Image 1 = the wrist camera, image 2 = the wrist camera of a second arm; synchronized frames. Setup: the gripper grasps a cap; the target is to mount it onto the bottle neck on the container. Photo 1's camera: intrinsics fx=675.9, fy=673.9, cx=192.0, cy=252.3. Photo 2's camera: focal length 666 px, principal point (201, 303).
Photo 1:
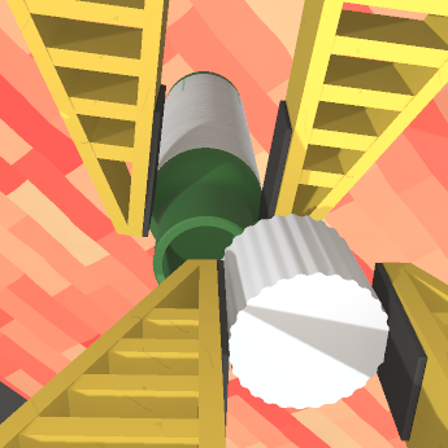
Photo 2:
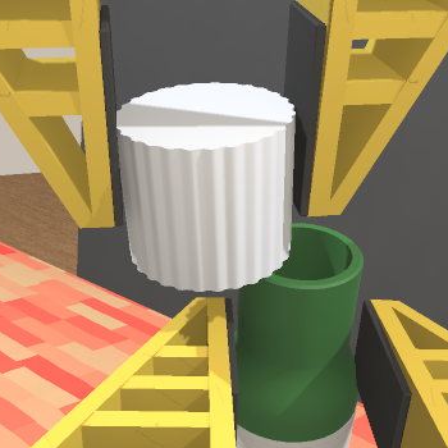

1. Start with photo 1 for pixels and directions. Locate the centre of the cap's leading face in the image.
(285, 277)
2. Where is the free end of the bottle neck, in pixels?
(205, 265)
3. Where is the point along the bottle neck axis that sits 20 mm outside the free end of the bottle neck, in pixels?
(207, 339)
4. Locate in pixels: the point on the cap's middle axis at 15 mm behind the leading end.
(304, 331)
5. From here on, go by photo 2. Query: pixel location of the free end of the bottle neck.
(301, 252)
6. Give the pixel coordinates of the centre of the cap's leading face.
(210, 245)
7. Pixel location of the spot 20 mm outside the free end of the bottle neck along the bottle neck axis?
(317, 103)
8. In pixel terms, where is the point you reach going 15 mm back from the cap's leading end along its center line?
(205, 137)
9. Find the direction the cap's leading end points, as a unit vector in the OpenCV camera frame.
[0.05, 0.80, 0.60]
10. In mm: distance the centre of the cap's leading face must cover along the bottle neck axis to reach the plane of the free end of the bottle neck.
1.0 mm
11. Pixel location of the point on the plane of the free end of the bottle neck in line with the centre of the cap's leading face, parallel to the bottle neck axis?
(210, 252)
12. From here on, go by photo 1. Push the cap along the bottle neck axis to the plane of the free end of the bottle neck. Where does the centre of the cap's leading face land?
(284, 274)
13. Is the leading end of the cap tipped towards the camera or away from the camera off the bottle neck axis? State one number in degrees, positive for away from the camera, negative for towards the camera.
-1
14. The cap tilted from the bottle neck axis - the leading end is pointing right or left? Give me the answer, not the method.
Left
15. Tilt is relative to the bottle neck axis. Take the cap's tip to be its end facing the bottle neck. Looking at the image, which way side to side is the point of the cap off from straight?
Left
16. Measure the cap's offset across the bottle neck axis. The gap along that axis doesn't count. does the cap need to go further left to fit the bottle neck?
yes
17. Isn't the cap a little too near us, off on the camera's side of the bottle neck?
No
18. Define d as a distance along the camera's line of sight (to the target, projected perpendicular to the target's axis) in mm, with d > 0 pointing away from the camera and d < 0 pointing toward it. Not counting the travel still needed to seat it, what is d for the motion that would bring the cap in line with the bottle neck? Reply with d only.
-3.1
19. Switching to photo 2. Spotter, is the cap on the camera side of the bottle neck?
Yes
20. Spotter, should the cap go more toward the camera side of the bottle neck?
No
